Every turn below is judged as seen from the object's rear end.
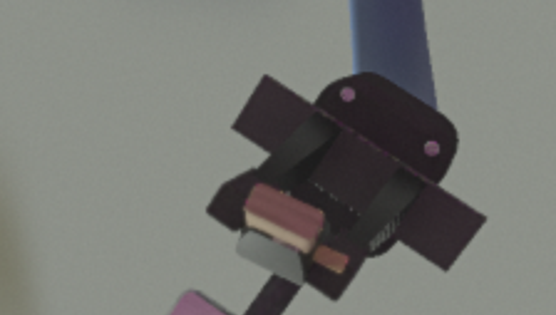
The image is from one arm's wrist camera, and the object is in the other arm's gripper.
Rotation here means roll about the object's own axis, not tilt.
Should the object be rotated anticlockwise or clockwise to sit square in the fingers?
Anticlockwise

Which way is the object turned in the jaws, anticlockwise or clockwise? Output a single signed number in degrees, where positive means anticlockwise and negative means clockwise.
-9
